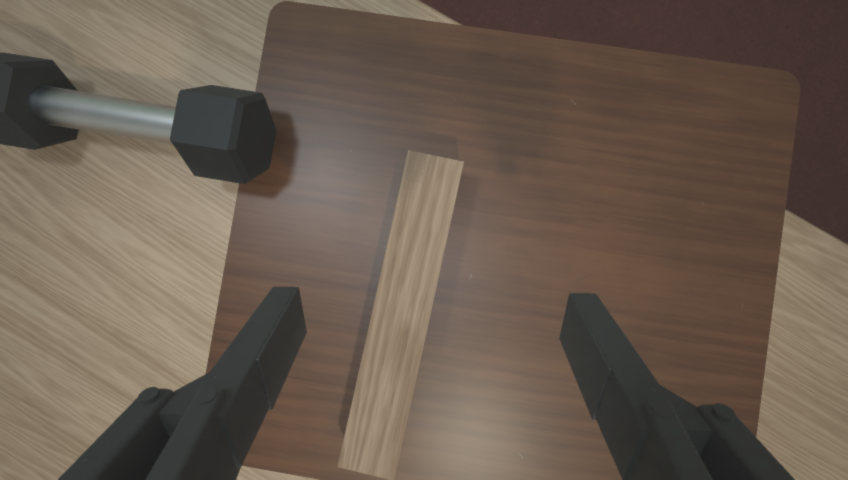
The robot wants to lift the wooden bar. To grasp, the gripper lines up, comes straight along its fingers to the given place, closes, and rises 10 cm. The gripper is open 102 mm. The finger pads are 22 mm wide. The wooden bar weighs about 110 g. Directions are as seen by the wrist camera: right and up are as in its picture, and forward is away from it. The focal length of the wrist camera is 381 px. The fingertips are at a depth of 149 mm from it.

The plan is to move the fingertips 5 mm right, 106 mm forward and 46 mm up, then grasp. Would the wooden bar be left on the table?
No.

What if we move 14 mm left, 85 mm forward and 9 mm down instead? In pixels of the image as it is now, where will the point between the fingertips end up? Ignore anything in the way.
(407, 301)

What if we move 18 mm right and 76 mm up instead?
(478, 118)

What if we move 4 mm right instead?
(441, 313)

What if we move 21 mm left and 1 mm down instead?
(378, 316)

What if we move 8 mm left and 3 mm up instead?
(410, 306)

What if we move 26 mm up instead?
(432, 246)

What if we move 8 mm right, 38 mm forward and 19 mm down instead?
(447, 337)

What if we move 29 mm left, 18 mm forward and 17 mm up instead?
(364, 266)
